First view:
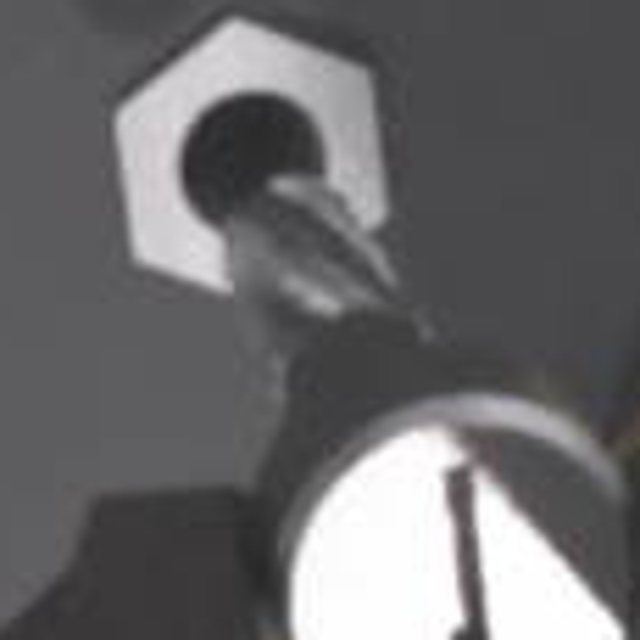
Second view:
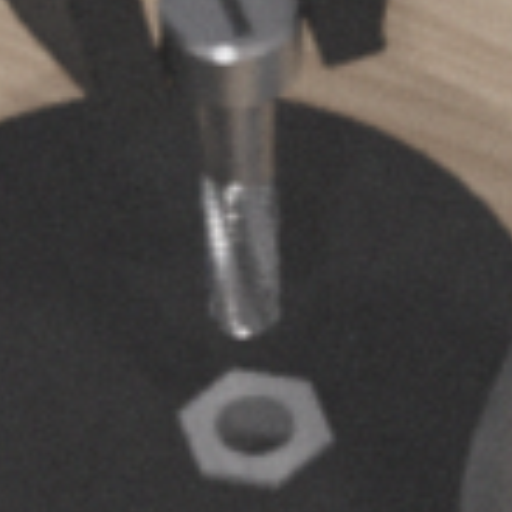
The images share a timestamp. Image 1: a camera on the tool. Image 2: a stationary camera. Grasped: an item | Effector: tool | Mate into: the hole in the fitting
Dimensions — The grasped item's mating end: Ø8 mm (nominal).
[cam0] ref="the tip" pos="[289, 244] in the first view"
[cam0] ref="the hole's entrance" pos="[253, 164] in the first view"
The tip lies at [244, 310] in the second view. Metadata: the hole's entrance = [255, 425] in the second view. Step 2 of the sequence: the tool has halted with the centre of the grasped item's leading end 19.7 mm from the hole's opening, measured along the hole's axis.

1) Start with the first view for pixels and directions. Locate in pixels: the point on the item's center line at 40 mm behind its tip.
[425, 513]
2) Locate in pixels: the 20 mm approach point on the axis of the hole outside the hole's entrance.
[301, 243]
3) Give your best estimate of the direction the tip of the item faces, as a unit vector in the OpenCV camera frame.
[-0.20, -0.14, 0.97]
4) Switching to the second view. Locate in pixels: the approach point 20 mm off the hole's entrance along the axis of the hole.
[249, 307]
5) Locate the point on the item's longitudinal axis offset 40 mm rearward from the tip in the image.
[232, 58]
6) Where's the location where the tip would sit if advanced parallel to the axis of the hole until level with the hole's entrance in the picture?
[250, 426]
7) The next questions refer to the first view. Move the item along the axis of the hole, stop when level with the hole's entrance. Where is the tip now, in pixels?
[243, 166]
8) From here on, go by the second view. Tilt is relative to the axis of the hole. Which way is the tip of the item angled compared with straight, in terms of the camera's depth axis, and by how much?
Away from the camera, 2°
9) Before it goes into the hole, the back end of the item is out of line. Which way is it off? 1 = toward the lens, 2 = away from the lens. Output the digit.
1
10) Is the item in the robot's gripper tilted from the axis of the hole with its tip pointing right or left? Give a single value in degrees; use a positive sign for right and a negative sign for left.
0
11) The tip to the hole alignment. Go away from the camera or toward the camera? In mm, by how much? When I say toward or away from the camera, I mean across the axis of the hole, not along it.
0 mm
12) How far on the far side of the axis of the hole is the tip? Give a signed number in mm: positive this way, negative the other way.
0
